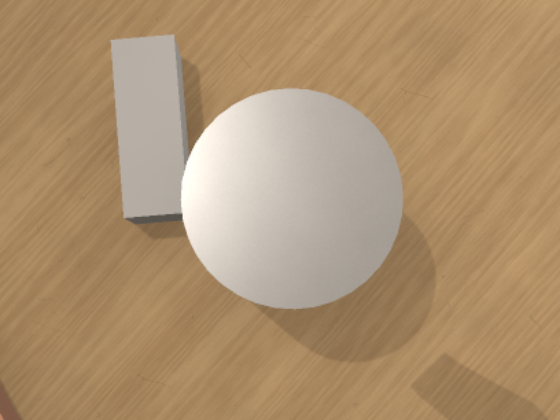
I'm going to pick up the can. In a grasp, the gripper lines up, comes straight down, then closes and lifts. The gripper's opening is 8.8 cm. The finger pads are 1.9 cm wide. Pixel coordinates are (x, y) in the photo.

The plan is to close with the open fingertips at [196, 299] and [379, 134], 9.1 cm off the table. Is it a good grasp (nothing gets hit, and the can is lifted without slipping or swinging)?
Yes
